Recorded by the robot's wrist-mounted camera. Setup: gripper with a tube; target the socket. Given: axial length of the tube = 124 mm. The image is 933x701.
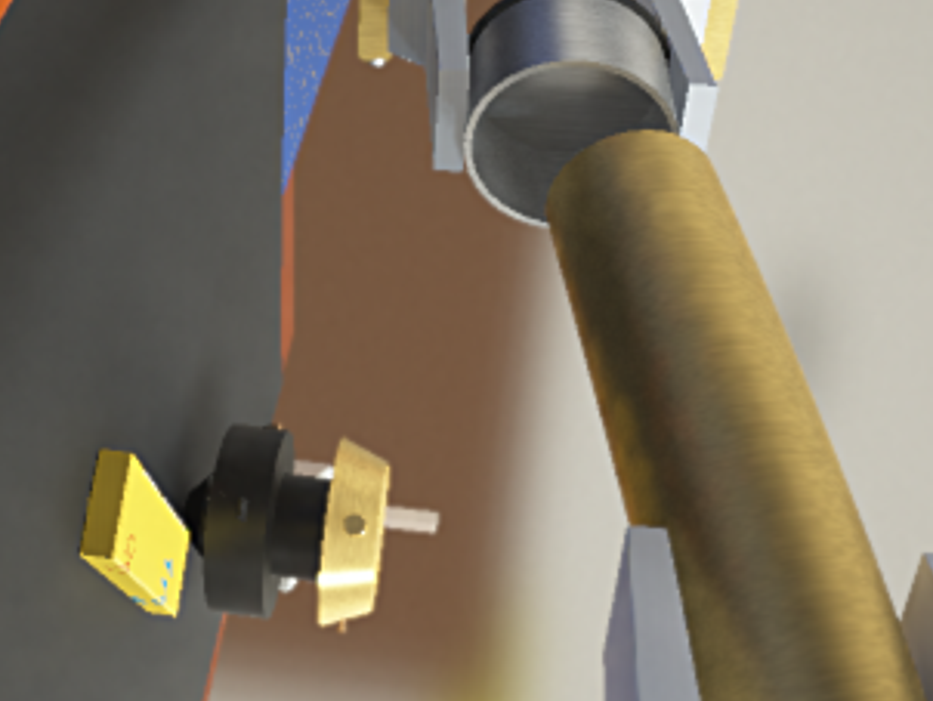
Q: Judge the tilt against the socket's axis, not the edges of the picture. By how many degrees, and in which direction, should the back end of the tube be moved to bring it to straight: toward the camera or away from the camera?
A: 2°, toward the camera

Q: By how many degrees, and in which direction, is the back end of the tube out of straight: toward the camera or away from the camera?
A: 2°, away from the camera

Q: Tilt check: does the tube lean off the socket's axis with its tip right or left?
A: left

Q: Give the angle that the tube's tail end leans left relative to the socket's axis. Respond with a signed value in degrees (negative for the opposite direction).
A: -9

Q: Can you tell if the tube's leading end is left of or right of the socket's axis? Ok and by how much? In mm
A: right, 10.6 mm

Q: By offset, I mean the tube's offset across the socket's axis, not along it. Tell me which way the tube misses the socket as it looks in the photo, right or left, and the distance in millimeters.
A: Right, 10.6 millimeters

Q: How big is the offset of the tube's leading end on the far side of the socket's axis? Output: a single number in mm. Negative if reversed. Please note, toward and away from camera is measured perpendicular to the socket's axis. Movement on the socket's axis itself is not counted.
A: 5.9

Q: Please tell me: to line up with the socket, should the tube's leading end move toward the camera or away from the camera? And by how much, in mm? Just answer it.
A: toward, 5.9 mm

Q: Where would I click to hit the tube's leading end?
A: (632, 200)

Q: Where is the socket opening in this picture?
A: (572, 149)

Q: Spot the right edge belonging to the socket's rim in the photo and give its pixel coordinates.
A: (672, 141)

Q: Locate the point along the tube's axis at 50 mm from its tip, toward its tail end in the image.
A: (702, 400)

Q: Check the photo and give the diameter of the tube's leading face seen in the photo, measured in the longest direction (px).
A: 175 px

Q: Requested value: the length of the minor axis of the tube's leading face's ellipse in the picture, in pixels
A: 127 px

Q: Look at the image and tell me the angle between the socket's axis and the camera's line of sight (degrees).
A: 38 degrees

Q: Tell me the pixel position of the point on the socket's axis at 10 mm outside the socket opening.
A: (574, 181)

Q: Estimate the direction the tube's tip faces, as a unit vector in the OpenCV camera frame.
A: [-0.15, -0.80, 0.59]

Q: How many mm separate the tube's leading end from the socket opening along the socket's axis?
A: 9.9 mm

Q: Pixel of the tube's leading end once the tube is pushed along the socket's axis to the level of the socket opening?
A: (628, 168)

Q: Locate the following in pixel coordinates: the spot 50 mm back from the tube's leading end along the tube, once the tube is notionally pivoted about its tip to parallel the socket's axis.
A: (655, 400)
